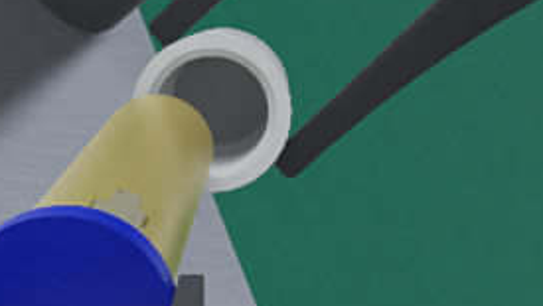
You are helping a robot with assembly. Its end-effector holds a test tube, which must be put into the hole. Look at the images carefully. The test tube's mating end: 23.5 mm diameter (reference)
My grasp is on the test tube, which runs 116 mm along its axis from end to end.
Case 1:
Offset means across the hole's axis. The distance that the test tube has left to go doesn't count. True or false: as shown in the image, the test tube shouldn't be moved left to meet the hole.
True

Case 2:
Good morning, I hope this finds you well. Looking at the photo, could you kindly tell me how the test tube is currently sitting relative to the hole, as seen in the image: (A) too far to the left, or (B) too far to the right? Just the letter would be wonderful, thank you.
A

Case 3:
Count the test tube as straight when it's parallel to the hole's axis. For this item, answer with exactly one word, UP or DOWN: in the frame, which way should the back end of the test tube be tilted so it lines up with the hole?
UP

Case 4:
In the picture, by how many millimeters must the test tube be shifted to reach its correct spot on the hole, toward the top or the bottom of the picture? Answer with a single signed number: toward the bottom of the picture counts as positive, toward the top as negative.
-7.2 mm

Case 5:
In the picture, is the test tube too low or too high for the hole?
It's too low in the picture.

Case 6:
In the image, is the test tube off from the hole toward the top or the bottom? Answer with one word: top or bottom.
bottom
